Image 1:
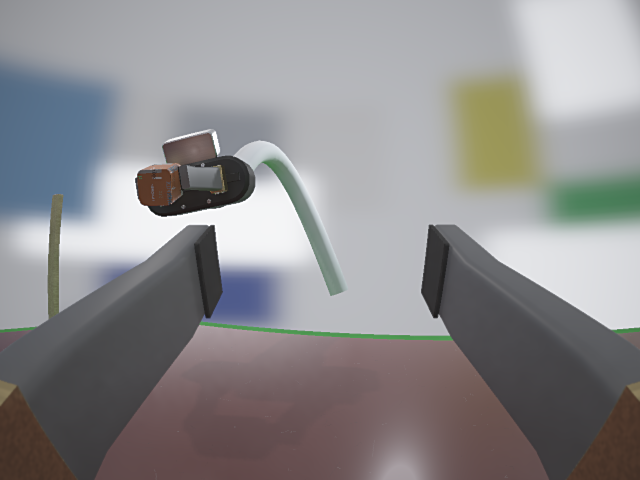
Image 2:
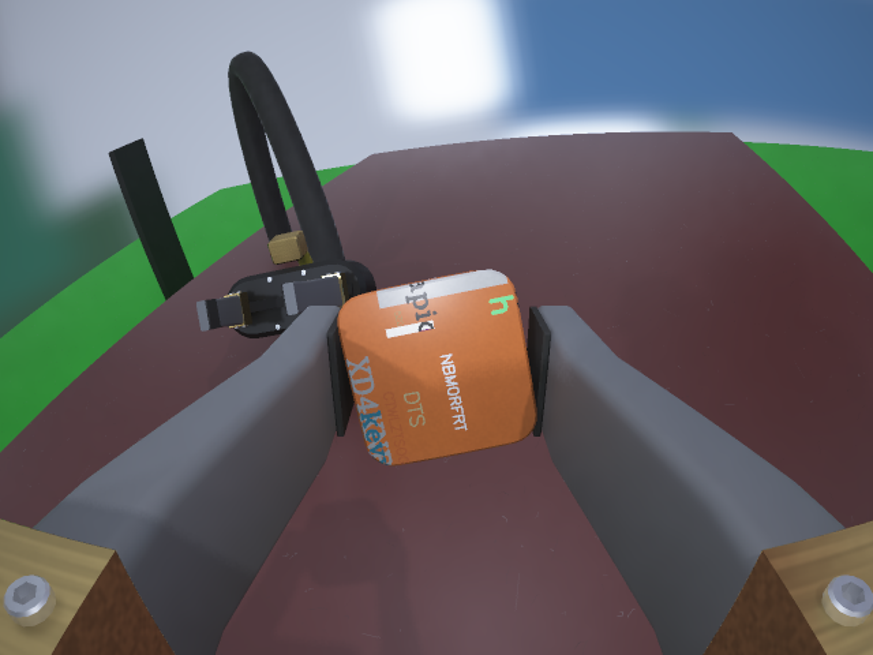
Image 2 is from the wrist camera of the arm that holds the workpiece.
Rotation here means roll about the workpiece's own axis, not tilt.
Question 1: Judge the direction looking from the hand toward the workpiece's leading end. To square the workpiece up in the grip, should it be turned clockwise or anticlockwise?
Clockwise
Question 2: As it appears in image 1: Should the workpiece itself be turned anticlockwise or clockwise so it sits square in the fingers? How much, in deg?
Anticlockwise, 11 degrees
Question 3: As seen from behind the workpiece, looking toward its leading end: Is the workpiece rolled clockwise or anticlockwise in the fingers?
Anticlockwise
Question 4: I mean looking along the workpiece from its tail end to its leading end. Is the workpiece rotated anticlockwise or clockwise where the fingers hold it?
Anticlockwise
